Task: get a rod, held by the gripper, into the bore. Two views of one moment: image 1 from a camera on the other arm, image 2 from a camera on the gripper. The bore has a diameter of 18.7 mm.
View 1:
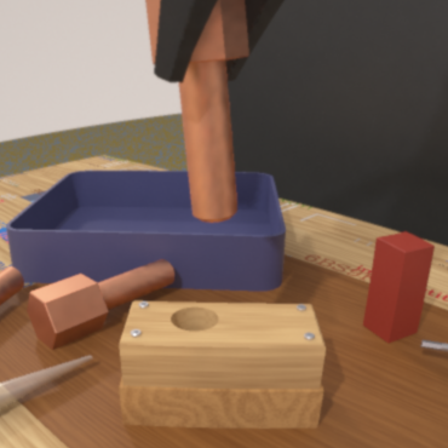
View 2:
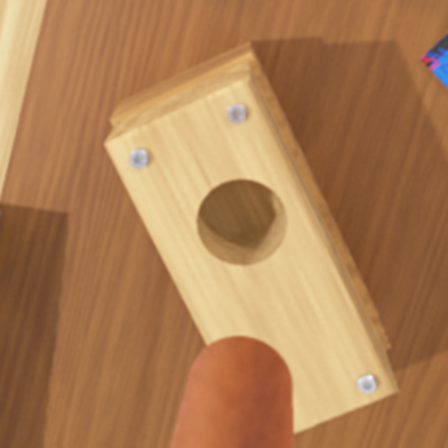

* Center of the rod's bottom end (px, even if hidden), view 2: x=241, y=379
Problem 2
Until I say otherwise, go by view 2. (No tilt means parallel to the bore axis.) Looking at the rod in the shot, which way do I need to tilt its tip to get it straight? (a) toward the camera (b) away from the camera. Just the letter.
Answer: a
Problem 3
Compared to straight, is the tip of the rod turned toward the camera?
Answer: No
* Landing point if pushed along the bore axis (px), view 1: x=213, y=324
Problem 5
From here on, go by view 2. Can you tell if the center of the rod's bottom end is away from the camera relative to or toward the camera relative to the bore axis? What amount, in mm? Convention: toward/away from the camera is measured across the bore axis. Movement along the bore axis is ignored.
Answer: Away, 8.4 mm
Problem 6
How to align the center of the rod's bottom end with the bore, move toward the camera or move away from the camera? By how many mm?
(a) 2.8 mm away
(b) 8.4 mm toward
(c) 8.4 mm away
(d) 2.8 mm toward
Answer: b
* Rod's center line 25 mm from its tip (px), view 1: x=208, y=145
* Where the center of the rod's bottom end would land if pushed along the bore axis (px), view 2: x=239, y=261
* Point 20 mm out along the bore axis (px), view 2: x=242, y=263
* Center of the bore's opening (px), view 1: x=194, y=318
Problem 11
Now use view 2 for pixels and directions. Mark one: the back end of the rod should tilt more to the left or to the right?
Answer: right
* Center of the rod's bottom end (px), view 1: x=215, y=216
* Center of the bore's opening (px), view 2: x=241, y=222
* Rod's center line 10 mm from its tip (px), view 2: x=237, y=415
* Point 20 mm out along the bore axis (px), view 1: x=194, y=271
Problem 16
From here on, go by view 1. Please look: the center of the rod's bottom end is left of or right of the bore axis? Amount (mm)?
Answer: Right, 7.3 mm
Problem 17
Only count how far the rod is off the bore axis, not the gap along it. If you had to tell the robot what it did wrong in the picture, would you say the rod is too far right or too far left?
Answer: I'd say it's too far right.
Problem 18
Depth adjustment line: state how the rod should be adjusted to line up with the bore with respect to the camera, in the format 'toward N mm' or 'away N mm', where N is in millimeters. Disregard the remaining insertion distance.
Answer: away 4.2 mm
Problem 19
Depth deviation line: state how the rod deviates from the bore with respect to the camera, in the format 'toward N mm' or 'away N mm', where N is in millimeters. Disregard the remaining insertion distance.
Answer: toward 4.2 mm
